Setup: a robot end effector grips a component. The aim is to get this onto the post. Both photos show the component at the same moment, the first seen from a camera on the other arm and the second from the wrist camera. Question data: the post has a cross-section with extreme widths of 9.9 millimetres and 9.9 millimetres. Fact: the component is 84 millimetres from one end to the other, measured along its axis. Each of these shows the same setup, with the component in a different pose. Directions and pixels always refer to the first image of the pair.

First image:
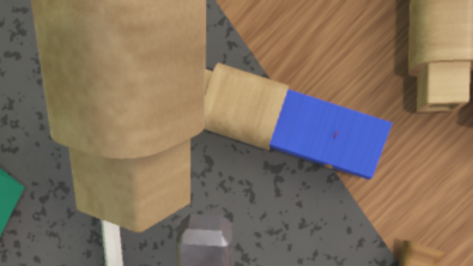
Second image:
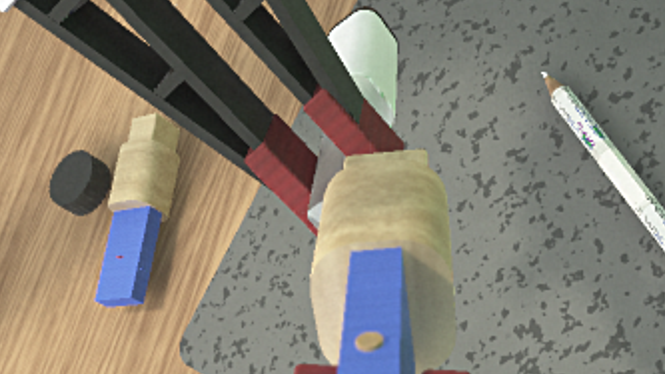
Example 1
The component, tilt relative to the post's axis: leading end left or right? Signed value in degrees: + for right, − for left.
0
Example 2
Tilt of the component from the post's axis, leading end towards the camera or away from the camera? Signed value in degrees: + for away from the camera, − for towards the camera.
0
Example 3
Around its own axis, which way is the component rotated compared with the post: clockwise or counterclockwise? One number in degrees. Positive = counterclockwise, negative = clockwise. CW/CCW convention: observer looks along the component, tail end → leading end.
-30
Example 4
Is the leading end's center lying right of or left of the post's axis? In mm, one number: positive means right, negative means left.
-13
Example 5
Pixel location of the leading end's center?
(134, 206)
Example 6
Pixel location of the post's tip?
(204, 222)
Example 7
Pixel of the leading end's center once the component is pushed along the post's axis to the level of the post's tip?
(135, 220)

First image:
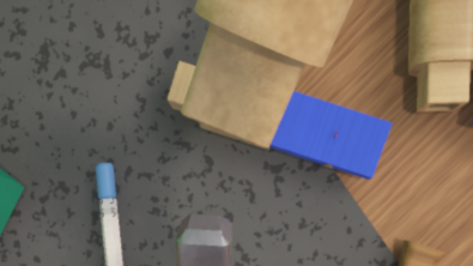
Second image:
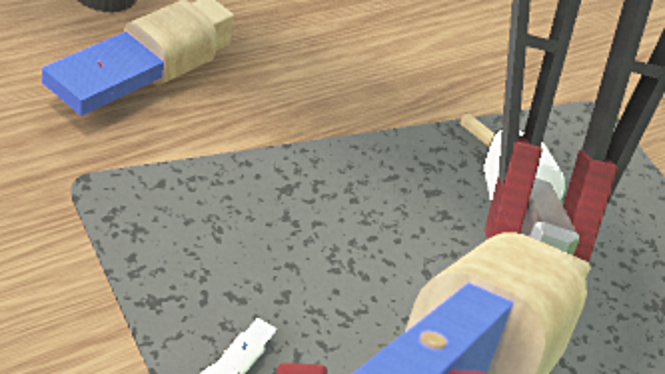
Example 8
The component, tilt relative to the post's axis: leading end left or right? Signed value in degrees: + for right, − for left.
-20
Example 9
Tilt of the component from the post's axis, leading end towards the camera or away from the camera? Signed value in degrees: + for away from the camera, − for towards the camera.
-4
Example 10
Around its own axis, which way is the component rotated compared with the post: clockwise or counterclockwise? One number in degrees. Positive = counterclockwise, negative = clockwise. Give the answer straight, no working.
0
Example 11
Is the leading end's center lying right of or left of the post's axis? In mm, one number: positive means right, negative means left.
3
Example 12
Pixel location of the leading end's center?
(226, 121)
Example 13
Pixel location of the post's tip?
(204, 222)
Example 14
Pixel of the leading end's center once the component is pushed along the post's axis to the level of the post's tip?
(223, 216)

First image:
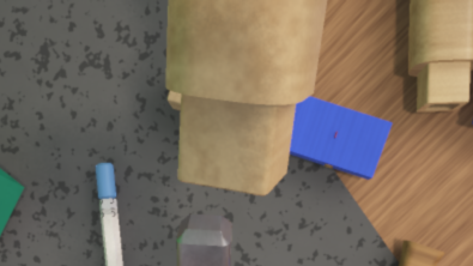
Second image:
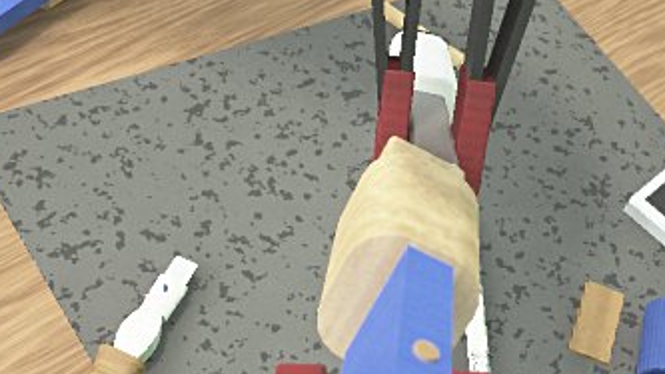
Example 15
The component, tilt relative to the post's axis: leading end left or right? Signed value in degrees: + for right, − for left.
-3
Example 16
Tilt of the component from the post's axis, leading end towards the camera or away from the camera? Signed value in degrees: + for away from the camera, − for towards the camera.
-7
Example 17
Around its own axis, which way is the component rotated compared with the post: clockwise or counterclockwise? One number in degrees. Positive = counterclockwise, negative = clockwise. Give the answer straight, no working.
-15
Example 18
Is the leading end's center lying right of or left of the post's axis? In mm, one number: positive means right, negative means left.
5
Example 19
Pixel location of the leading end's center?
(234, 176)
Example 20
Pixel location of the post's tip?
(204, 222)
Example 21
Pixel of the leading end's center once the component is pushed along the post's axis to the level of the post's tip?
(231, 230)
